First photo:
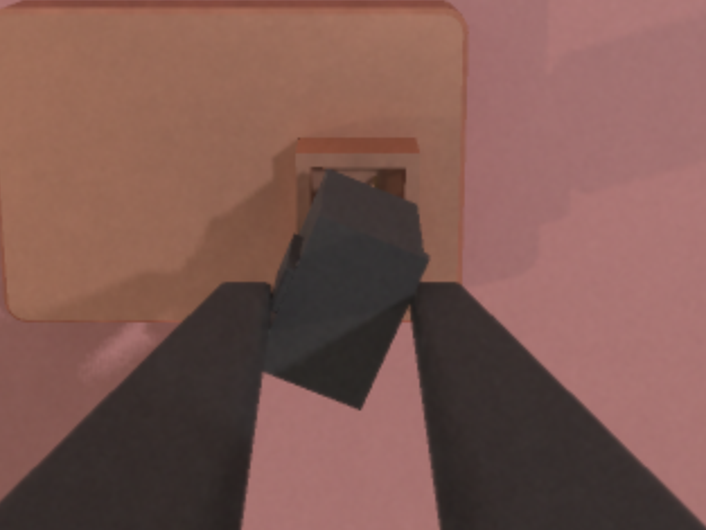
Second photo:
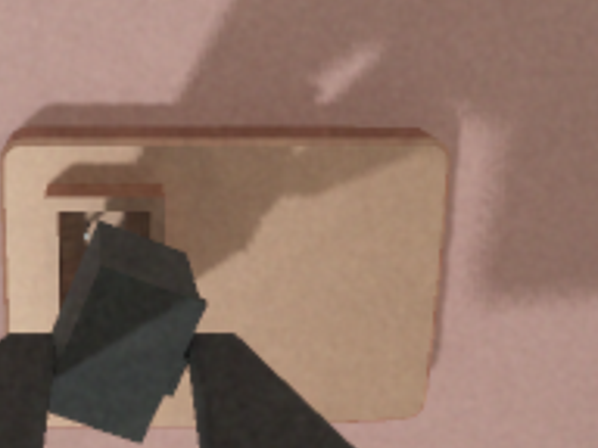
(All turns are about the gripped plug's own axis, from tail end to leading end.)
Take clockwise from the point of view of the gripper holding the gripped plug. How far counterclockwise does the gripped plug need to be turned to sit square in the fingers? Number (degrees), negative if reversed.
22

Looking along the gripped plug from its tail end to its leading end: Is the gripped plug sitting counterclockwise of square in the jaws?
No
